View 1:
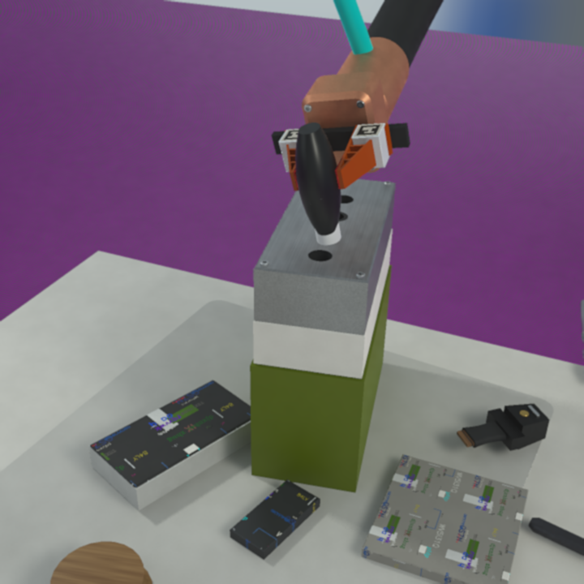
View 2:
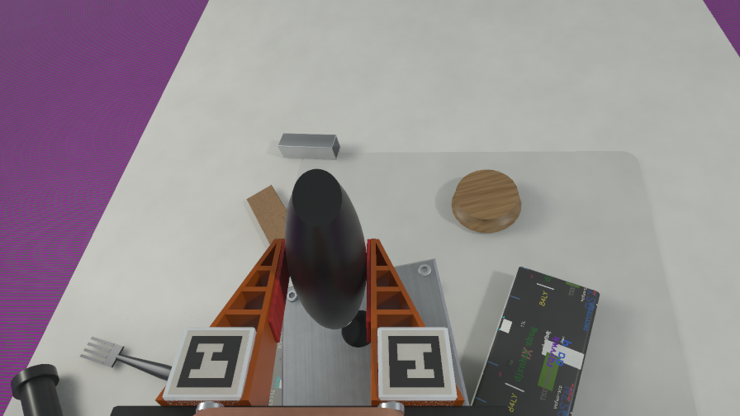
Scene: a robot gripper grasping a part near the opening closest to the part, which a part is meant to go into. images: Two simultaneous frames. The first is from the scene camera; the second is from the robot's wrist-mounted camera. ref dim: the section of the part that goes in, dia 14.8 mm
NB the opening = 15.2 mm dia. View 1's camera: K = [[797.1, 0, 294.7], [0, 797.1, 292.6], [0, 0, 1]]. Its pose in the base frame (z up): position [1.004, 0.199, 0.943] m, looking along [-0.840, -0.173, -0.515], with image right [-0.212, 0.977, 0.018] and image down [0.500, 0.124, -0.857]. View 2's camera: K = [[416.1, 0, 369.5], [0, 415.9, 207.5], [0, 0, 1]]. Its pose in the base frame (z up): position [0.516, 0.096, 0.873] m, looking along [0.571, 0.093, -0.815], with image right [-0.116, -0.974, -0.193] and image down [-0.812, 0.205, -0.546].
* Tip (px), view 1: (329, 239)
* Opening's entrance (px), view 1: (320, 255)
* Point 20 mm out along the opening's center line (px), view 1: (321, 226)
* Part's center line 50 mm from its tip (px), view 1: (315, 163)
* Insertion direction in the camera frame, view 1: [-0.02, 0.86, 0.51]
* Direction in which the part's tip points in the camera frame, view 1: [0.18, 0.85, 0.50]
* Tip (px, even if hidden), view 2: (336, 311)
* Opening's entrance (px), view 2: (359, 328)
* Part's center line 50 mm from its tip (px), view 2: (324, 241)
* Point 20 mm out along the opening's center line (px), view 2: (347, 311)
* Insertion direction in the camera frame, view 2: [0.19, 0.55, 0.82]
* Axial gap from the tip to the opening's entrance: 1.36 cm
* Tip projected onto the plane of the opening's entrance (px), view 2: (345, 322)
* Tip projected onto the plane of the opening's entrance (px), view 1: (328, 259)
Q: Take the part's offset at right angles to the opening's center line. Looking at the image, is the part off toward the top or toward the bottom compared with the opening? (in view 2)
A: It's off toward the top of the image.
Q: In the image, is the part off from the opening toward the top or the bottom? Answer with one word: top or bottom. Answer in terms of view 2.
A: top
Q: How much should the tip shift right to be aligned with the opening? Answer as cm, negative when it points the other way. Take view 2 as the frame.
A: 0.61
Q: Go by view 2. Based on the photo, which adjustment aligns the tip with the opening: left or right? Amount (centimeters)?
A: Right, 0.61 cm
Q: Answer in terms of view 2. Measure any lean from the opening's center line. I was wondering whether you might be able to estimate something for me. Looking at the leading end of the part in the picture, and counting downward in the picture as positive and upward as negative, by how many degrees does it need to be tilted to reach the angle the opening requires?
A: -3°
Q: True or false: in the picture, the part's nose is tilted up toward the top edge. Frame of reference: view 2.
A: False
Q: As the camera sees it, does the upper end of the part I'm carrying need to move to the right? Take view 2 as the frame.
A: No
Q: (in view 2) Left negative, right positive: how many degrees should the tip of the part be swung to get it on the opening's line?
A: 11°
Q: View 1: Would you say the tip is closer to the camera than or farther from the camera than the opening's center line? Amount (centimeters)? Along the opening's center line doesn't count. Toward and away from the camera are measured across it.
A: Closer, 0.45 cm
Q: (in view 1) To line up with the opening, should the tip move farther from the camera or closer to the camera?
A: Farther
